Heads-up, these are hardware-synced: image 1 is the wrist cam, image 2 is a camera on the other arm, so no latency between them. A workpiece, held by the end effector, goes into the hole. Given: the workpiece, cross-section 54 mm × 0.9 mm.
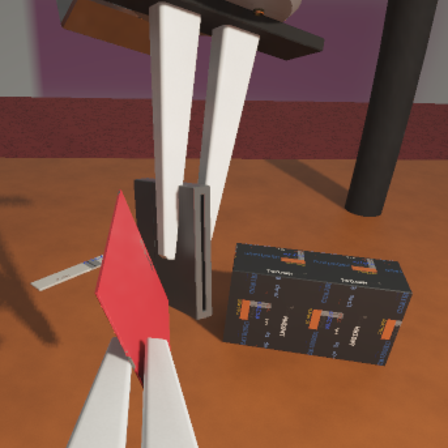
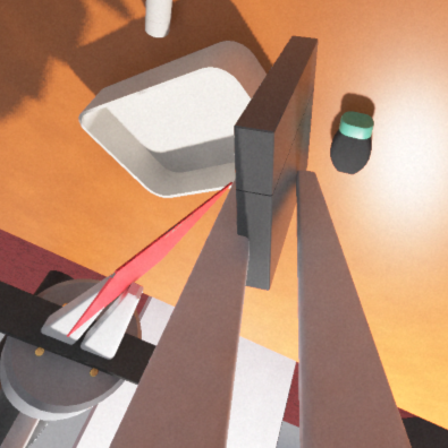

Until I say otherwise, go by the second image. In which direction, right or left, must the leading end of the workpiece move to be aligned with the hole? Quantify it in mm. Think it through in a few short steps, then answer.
Tip at [182, 220], hole at [278, 215]
Gap along the axis ≈ 1.3 mm
Pushed straight in, it lands at [182, 217]
Its miss has a component of 96.5 px left
Scale that way ≈ 2.95 px/mm
Offset = 96.5 / 2.95 = 32.7 mm
So: right, 32.7 mm

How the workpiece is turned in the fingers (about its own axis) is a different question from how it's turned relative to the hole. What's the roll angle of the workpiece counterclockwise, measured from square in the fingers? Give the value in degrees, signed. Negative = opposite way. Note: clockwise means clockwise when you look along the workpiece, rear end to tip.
25

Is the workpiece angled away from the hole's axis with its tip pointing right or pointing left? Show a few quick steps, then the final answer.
Tip at [182, 220]
50 mm back along its center line: [140, 268]
If it were straight, that would be at [194, 310]
The difference has a component of 55.4 px left
At about 2.51 px/mm, that's 55.4 / 2.51 = 22.1 mm
Its rear end leans asin(22.1 / 50) = 26° that way, so its tip points right
So: right

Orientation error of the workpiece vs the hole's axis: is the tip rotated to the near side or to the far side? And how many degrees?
near side, 22°

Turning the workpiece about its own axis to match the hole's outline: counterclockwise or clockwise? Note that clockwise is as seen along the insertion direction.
clockwise
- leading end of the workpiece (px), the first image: [145, 248]
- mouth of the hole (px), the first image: [203, 255]
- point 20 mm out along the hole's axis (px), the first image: [232, 264]
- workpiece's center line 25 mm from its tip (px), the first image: [143, 274]
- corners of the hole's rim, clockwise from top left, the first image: [200, 196], [204, 196], [206, 309], [203, 310]
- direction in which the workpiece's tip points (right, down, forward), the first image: [0.01, -0.50, 0.87]
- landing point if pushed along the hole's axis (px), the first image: [143, 247]

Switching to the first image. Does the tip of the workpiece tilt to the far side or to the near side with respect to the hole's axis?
far side

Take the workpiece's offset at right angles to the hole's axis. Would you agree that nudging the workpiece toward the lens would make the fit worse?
Yes

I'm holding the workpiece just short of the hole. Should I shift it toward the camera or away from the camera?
I should shift it away from the camera.
